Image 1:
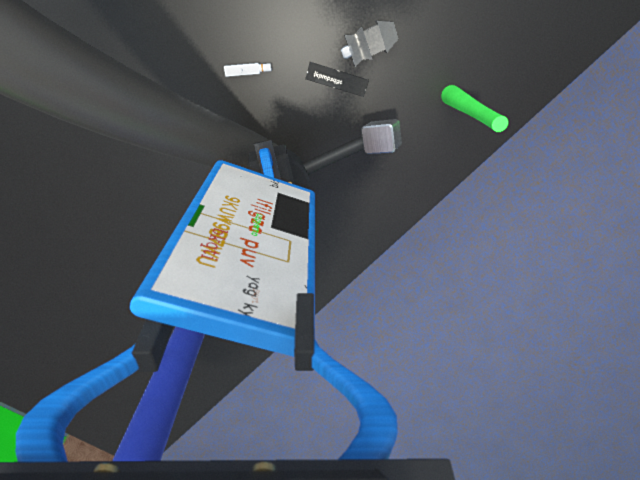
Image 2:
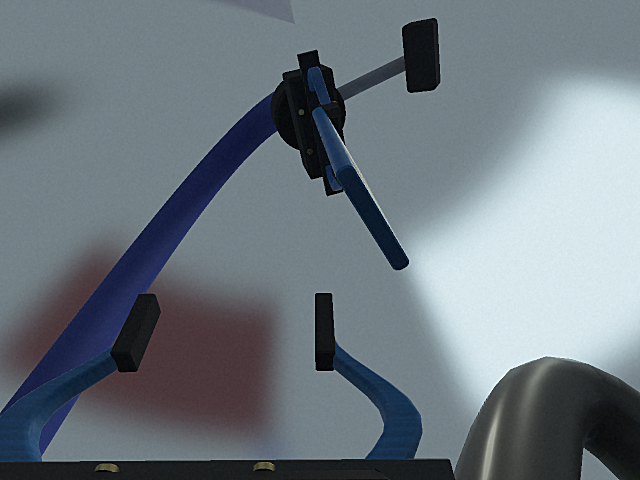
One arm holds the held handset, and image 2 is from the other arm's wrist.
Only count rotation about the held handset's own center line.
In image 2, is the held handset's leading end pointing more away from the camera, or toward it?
toward

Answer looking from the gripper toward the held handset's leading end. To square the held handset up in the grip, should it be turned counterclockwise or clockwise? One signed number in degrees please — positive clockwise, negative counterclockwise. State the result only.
-20
